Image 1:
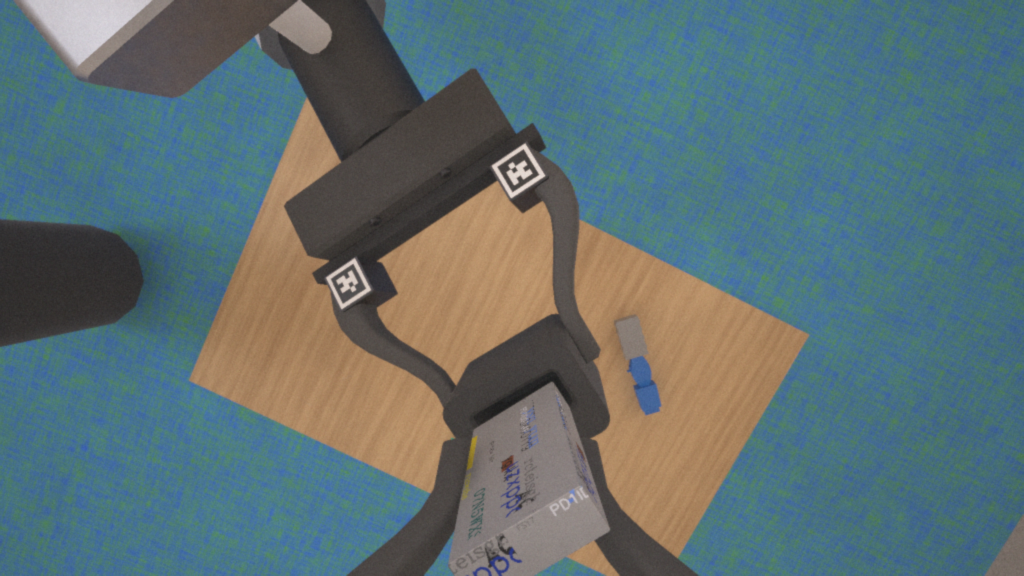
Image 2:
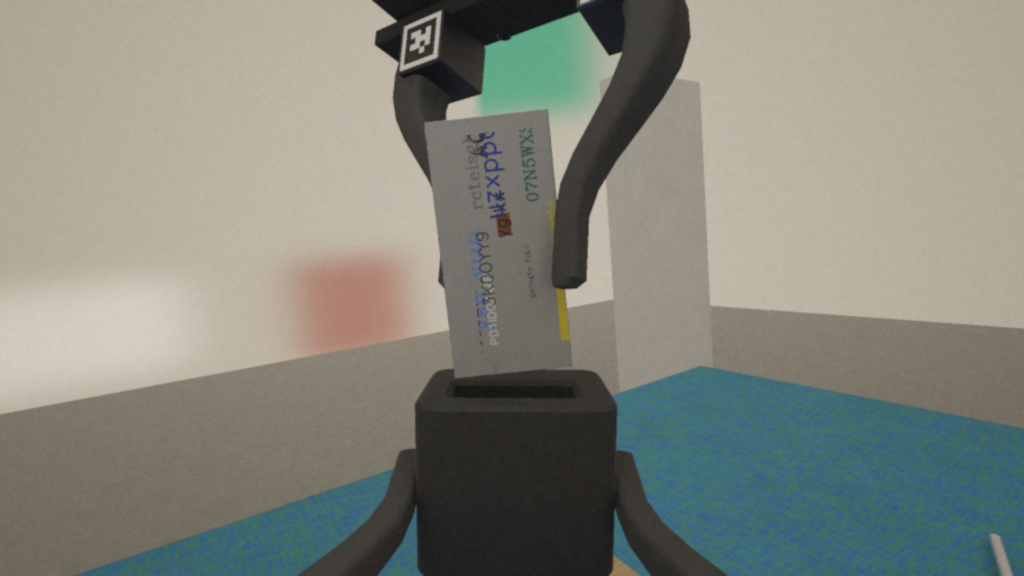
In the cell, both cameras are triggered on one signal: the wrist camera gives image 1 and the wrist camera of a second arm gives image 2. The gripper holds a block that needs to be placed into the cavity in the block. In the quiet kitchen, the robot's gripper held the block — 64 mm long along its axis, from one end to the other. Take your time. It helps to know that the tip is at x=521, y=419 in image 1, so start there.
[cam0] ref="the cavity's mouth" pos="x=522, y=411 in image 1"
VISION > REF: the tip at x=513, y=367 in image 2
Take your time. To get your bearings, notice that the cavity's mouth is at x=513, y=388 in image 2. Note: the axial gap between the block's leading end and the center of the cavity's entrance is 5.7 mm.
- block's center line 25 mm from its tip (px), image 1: x=523, y=454
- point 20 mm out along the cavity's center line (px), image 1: x=517, y=439
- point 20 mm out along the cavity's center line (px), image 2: x=514, y=314
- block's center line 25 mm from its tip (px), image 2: x=503, y=274
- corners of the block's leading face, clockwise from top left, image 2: x=459, y=367, x=568, y=356, x=573, y=366, x=454, y=378
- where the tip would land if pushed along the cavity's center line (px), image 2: x=513, y=387
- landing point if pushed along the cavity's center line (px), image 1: x=522, y=411

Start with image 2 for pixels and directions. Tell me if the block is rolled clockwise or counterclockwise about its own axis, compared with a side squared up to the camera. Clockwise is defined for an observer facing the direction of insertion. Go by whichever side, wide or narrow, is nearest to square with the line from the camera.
clockwise

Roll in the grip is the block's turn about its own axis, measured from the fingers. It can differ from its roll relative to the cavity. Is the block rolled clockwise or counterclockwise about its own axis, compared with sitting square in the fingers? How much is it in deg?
32° counterclockwise

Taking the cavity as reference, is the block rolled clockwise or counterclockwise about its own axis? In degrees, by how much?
0°

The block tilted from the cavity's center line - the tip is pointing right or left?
right

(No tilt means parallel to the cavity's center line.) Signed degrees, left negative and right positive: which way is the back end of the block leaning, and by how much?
-6°
